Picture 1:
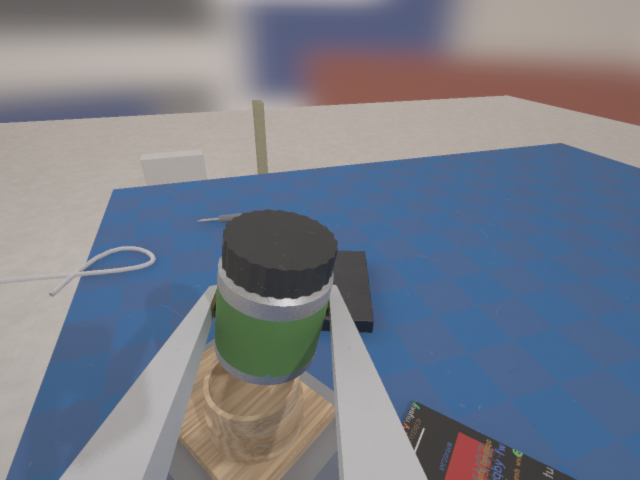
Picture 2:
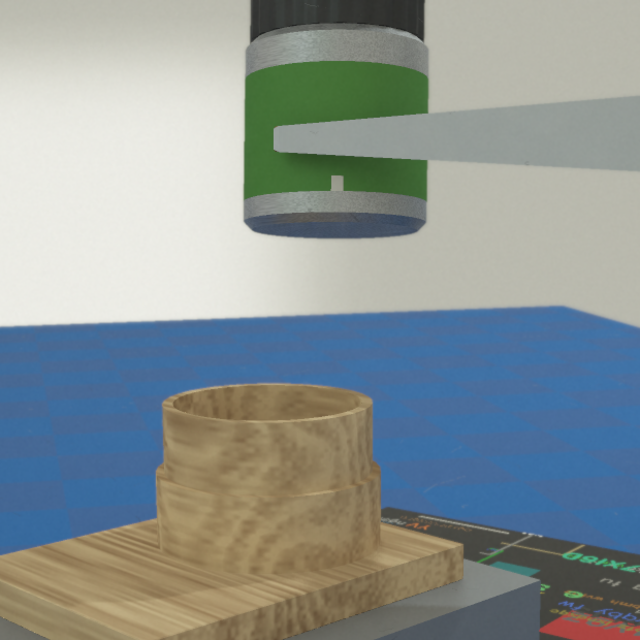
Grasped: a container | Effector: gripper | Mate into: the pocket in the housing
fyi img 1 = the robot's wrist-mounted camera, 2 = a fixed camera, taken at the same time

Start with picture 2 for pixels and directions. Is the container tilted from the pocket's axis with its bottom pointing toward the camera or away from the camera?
Toward
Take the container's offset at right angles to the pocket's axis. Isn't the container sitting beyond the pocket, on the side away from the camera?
Yes
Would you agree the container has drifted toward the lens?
No
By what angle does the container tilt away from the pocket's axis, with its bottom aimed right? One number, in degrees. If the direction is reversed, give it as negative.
-1
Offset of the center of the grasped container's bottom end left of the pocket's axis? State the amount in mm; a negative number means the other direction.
-16.4
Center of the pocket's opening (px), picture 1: (252, 377)
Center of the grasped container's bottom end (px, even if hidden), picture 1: (265, 345)
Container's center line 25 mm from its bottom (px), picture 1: (272, 302)
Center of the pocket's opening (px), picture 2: (267, 401)
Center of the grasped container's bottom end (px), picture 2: (334, 230)
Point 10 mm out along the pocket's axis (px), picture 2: (266, 360)
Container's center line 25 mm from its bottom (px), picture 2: (335, 127)
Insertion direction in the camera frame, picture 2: [0.01, 0.98, 0.18]
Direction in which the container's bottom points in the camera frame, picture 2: [-0.01, 1.00, 0.02]
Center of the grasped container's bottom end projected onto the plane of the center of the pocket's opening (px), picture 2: (334, 393)
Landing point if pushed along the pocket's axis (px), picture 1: (270, 402)
